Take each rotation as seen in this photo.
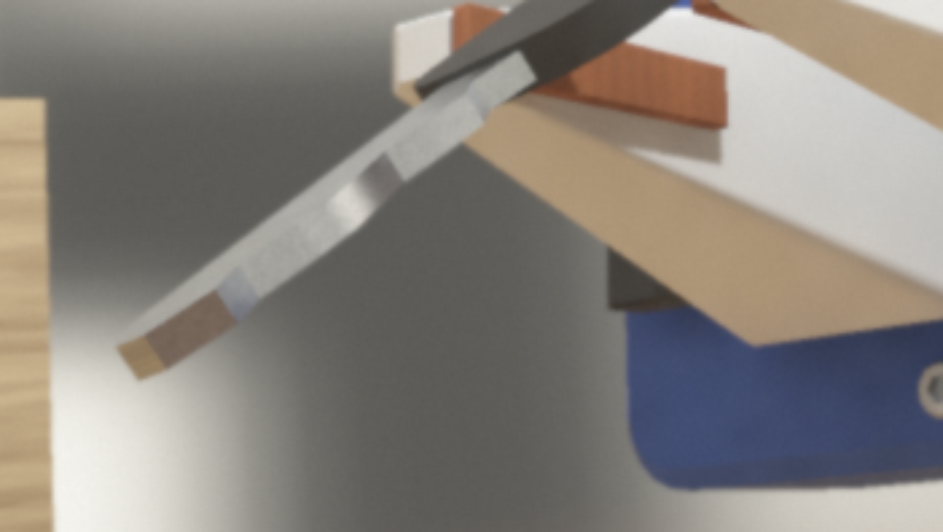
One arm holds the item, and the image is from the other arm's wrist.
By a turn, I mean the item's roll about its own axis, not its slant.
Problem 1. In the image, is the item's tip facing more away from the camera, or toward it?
toward

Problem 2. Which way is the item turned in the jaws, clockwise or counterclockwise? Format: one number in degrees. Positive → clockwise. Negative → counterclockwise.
-7.2
